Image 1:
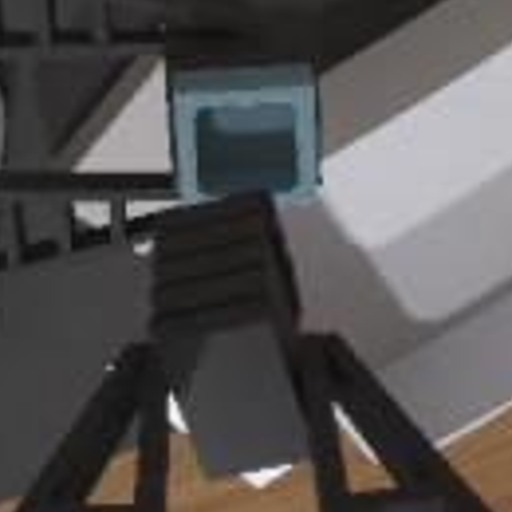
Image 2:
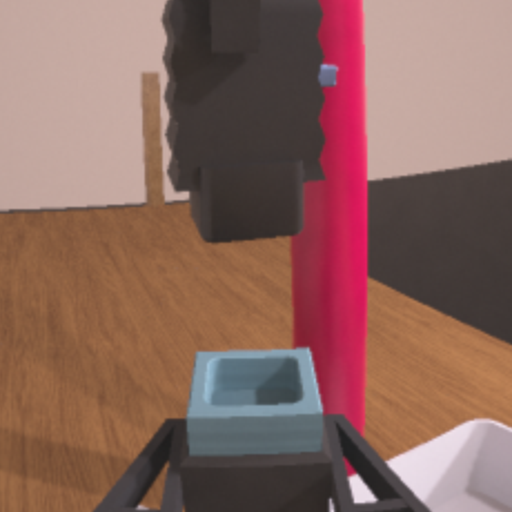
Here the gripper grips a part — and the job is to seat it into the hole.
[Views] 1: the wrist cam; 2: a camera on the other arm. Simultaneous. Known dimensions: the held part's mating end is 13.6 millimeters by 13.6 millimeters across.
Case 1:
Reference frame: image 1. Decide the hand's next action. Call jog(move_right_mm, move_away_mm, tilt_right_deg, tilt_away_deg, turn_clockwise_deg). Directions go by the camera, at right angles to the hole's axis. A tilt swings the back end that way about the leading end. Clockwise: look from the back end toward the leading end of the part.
jog(3.5, 0.7, 0, 0, 12)

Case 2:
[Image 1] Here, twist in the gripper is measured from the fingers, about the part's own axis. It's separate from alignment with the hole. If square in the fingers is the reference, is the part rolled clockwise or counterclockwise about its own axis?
counterclockwise

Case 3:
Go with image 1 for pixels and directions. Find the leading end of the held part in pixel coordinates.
(227, 245)

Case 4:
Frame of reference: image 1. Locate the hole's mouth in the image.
(247, 150)

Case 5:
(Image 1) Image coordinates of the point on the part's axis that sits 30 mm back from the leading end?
(237, 400)

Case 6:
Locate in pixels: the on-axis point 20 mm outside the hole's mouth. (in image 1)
(254, 217)

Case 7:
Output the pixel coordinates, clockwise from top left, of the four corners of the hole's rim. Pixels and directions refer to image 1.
(192, 107), (297, 101), (299, 190), (198, 196)

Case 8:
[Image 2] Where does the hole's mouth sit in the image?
(253, 379)

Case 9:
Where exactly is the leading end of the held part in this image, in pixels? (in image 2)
(244, 224)

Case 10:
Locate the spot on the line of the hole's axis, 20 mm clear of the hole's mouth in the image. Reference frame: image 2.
(249, 264)

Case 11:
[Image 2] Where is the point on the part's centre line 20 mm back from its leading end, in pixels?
(240, 79)

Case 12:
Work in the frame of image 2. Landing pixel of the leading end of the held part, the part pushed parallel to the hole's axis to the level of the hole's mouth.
(249, 391)

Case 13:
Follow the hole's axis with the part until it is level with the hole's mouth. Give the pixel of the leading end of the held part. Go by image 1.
(221, 148)
